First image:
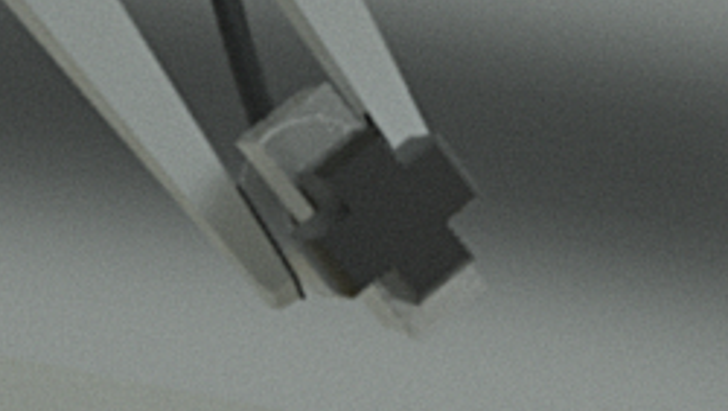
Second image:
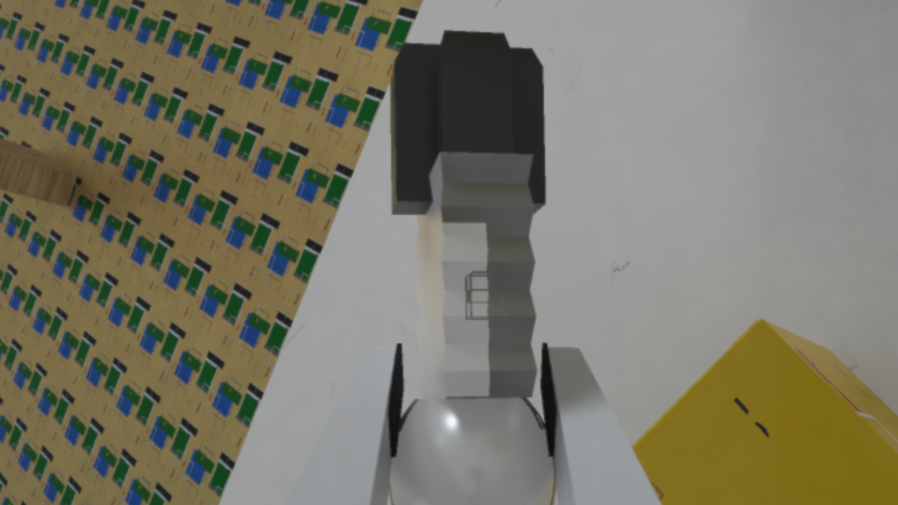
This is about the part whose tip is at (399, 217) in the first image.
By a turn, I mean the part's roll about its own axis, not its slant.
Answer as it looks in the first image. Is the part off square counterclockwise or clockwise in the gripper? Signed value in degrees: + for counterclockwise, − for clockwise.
9
